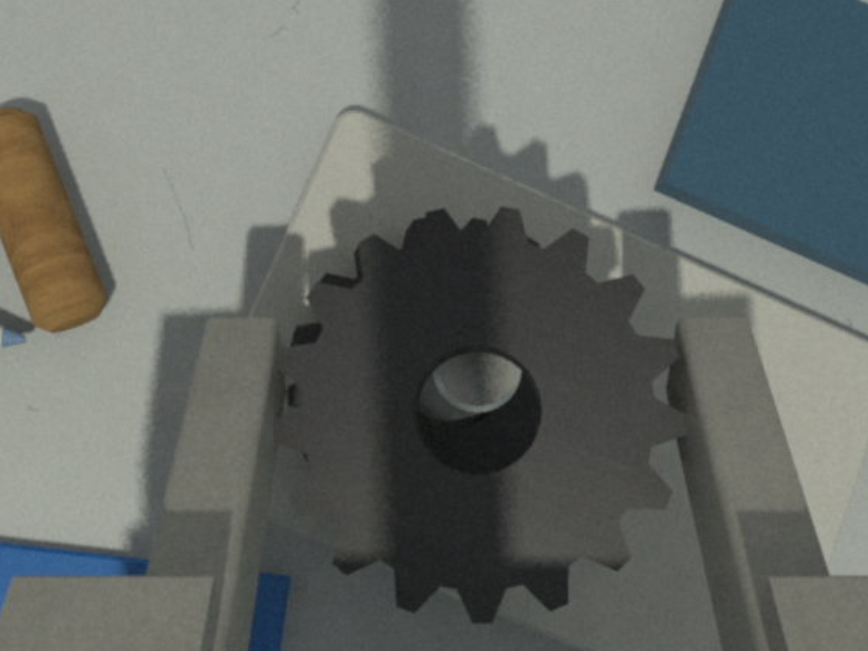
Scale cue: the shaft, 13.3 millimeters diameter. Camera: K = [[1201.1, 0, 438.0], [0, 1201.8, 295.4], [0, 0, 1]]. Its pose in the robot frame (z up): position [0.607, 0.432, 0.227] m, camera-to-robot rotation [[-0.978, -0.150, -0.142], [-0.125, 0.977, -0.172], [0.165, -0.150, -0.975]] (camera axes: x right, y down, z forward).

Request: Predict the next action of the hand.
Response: Tilt the grasped cog's back end 12° to the right, pivoting on its leading end. Shift the grasped cog 2.2 mm to the right and 7.4 mm toward the top of the picture. Then slide it straight on.

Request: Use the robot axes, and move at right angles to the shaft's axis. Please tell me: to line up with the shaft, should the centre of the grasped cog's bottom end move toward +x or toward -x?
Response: -x

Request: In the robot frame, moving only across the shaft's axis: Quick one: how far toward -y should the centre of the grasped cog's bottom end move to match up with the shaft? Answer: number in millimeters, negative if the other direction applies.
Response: 7.6

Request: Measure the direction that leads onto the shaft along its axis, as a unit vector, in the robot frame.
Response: [0.00, 0.00, -1.00]

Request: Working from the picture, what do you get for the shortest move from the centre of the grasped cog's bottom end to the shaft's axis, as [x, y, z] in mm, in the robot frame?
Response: [-1.2, -7.6, 0.0]

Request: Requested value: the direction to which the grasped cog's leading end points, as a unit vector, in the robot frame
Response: [-0.20, -0.04, -0.98]

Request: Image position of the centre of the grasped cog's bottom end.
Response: [478, 412]

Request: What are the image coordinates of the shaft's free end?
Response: [478, 365]

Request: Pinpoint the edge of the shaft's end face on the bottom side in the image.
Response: [478, 406]

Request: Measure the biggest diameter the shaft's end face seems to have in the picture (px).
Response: 81

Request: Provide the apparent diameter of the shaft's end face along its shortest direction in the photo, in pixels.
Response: 78

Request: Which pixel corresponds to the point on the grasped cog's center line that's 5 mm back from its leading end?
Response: [477, 411]

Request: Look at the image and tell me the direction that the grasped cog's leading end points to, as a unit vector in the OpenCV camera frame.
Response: [0.04, 0.14, 0.99]

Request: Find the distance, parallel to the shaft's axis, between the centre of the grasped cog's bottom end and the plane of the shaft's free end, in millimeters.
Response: Hard to tell when looking along the axis: about 4 to 22 mm. A look from the side would settle it.

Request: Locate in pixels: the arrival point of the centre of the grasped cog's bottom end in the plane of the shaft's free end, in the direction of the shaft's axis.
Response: [463, 416]

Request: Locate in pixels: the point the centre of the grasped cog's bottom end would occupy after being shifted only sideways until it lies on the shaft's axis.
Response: [493, 358]

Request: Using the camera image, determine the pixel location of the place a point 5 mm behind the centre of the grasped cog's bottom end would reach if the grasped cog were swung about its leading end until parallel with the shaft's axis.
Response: [485, 410]
